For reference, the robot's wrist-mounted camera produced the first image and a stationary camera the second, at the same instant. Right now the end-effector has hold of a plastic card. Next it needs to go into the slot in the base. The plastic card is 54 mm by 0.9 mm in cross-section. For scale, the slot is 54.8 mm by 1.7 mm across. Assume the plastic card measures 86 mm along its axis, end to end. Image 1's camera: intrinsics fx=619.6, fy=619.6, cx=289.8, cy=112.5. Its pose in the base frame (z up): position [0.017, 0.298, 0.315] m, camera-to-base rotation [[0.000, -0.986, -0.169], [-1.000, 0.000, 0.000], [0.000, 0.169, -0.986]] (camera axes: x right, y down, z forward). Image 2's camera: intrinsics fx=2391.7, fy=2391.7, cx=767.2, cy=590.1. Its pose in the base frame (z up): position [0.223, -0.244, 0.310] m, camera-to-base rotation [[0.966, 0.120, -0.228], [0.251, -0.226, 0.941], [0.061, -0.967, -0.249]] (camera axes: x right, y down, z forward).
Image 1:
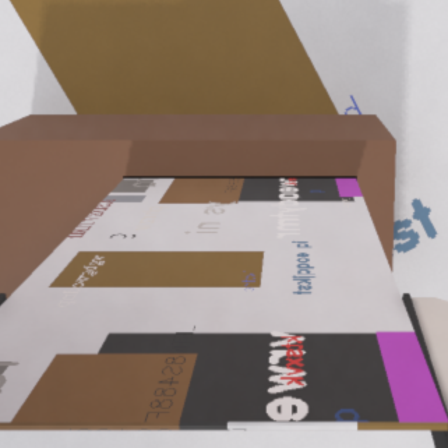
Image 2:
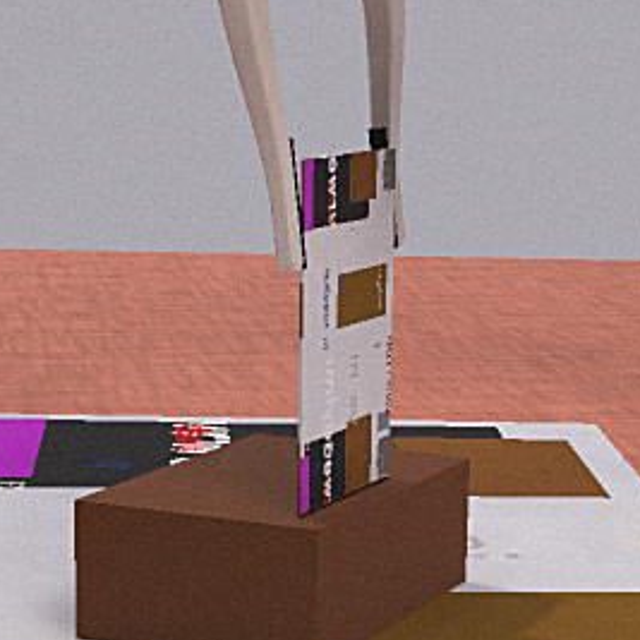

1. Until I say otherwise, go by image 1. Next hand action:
It's lined up and straight, so slide it straight in.
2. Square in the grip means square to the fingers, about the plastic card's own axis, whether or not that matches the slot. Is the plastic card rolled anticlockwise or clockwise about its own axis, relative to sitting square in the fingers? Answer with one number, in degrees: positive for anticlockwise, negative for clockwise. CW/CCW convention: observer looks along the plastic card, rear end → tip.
0
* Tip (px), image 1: (239, 180)
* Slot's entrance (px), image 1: (240, 179)
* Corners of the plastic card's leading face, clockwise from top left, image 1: (129, 178), (349, 178), (349, 182), (130, 182)
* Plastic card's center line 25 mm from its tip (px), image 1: (229, 216)
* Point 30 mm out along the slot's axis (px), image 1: (227, 223)
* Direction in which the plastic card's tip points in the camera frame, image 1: [0.00, -0.17, 0.99]
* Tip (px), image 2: (344, 494)
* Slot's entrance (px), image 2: (344, 497)
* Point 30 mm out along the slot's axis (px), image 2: (346, 380)
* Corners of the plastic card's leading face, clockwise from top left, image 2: (299, 513), (383, 475), (386, 476), (302, 514)
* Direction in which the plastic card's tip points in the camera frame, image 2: [-0.06, 0.97, 0.25]
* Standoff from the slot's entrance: 0.8 mm
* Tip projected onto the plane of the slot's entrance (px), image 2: (344, 497)
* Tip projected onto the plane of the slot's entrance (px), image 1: (240, 179)
